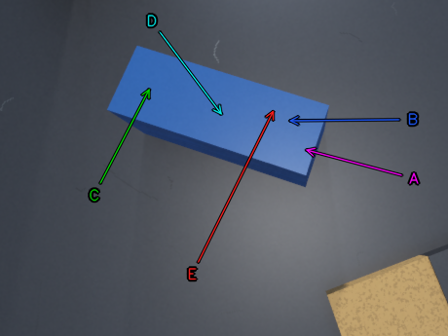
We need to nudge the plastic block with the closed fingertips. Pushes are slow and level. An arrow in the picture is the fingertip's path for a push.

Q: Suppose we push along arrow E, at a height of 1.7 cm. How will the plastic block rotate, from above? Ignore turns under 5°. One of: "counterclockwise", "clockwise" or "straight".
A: counterclockwise
